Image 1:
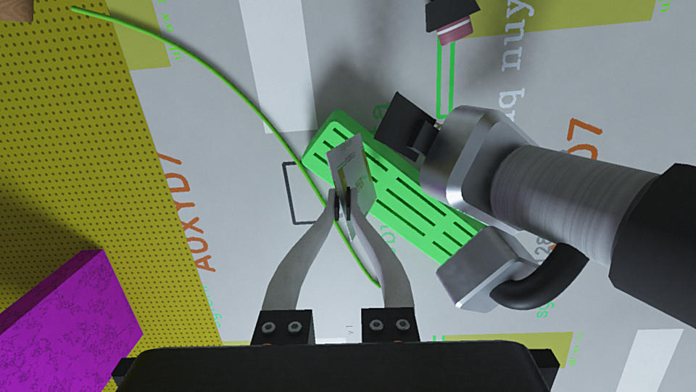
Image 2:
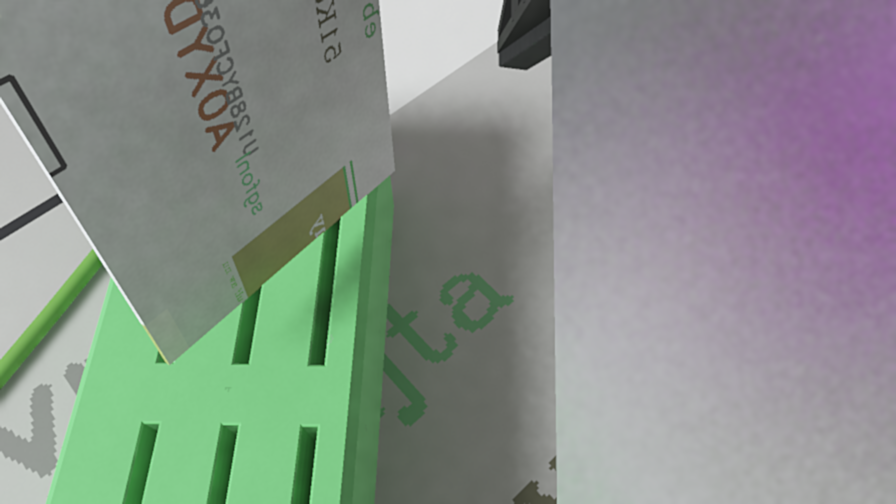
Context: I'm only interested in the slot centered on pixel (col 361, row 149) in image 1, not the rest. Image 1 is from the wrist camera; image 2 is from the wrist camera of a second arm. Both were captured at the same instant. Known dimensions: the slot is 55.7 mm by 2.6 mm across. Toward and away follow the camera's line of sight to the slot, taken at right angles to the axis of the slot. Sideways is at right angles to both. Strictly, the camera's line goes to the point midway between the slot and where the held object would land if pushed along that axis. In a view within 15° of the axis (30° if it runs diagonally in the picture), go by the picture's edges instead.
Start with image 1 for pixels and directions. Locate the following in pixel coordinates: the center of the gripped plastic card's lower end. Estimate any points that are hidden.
(368, 165)
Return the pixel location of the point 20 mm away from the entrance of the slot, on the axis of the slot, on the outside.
(360, 158)
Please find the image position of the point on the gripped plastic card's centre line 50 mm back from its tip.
(353, 182)
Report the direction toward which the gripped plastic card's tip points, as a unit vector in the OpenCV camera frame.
[0.24, -0.30, 0.92]
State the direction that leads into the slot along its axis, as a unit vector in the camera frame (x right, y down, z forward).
[0.05, -0.43, 0.90]
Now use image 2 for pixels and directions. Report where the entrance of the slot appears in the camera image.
(333, 225)
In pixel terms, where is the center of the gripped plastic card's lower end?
(295, 255)
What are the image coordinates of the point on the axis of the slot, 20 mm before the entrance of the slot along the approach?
(314, 164)
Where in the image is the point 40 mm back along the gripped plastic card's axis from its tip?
(236, 48)
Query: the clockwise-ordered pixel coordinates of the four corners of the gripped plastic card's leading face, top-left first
(173, 356), (386, 173), (390, 175), (177, 359)
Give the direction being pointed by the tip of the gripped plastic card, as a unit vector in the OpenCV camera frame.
[0.01, 0.66, 0.75]
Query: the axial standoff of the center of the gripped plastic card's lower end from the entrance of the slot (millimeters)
8 mm
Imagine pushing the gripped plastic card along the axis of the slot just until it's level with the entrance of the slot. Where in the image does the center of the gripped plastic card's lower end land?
(304, 276)
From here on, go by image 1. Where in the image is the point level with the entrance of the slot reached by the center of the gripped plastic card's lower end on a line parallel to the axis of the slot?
(368, 161)
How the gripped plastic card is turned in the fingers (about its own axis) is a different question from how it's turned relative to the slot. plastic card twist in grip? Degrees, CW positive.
-14.1°
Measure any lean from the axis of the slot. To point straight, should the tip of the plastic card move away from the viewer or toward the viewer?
toward
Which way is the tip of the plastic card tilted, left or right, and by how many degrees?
Right, 11.4 degrees
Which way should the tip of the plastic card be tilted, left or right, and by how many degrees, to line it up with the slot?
Left, 11.4 degrees
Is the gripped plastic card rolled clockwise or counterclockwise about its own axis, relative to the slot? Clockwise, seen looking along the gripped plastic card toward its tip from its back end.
clockwise
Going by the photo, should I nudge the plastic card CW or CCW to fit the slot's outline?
Nudge it 35.0° CCW.
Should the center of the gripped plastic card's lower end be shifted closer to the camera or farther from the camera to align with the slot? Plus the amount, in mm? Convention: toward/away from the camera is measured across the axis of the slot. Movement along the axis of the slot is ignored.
closer, 10 mm
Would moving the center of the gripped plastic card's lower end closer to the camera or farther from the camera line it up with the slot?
closer
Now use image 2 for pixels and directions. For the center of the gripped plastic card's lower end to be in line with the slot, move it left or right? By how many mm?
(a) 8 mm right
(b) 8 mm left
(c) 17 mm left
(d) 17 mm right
a
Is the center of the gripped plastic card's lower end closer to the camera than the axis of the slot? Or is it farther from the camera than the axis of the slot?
closer
